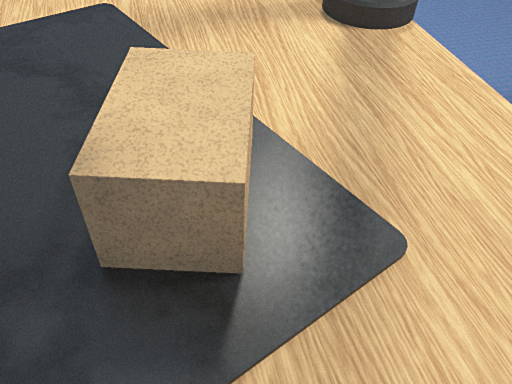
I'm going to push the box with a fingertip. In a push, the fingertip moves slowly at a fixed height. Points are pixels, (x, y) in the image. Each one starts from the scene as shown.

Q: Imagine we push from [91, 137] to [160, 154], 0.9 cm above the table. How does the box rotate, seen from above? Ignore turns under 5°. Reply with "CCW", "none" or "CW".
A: CW

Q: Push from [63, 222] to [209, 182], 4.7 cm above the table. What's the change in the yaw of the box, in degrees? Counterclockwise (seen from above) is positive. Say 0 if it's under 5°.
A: 18

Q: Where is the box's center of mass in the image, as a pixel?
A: [183, 152]
